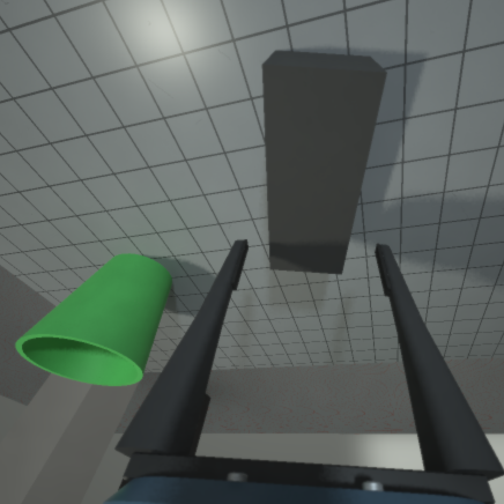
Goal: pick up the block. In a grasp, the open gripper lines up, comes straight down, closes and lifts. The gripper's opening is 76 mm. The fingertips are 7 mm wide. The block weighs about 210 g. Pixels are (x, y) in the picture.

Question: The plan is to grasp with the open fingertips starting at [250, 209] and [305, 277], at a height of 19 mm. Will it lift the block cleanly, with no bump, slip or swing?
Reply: No.
